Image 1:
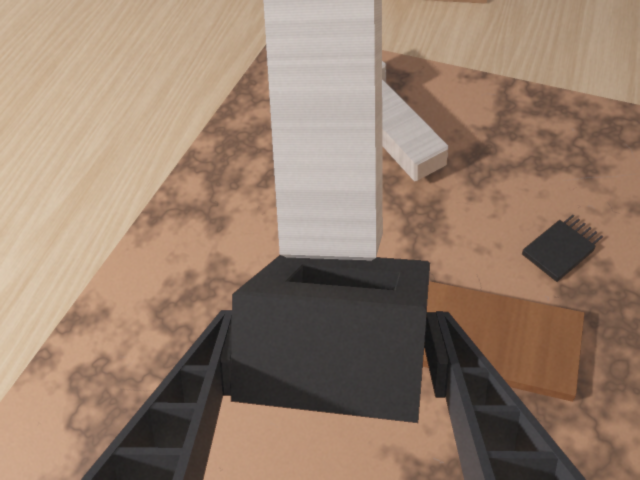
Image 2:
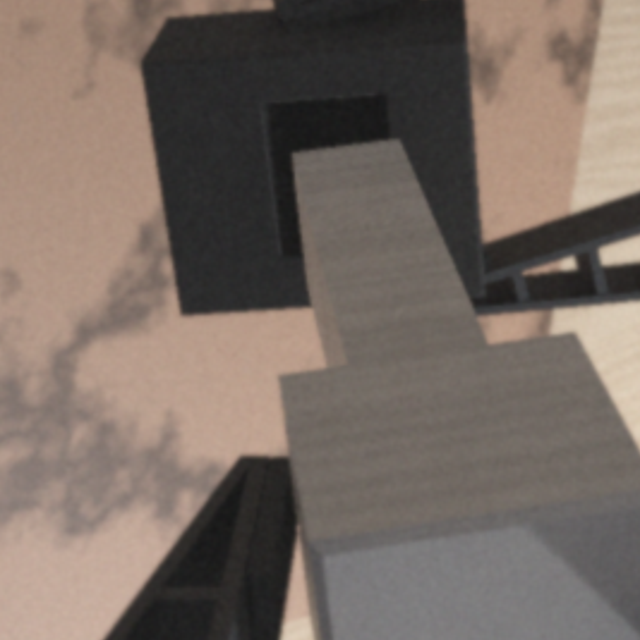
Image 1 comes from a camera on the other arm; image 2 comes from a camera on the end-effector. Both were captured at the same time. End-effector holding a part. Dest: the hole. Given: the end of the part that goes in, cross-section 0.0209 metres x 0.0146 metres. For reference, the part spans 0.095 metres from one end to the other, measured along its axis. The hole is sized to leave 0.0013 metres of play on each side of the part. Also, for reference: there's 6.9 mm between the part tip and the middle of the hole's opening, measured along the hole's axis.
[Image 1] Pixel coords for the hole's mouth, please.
x=345, y=276

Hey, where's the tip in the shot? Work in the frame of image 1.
x=333, y=248

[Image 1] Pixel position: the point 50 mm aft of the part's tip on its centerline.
x=325, y=12

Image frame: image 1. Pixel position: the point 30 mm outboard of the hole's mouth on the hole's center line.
x=351, y=144

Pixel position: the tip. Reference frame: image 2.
x=351, y=212

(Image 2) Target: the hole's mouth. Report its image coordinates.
x=331, y=178

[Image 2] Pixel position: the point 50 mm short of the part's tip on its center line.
x=411, y=394

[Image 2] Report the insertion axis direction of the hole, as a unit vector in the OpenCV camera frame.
[0.05, -0.42, 0.91]

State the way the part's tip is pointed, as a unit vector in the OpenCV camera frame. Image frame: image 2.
[-0.13, -0.44, 0.89]

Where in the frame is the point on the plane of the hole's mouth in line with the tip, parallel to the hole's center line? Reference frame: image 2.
x=354, y=194

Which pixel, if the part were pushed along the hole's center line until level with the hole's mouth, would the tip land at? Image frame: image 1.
x=331, y=278

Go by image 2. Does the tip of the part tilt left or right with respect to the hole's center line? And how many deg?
Left, 11°

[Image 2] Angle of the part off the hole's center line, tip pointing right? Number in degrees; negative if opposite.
-11

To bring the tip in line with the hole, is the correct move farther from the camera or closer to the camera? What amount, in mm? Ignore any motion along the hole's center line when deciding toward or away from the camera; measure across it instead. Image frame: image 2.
Closer, 1.9 mm

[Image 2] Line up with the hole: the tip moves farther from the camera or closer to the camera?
Closer

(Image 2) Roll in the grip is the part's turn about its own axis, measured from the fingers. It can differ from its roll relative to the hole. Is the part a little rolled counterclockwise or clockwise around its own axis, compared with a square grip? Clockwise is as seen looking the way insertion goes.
Counterclockwise
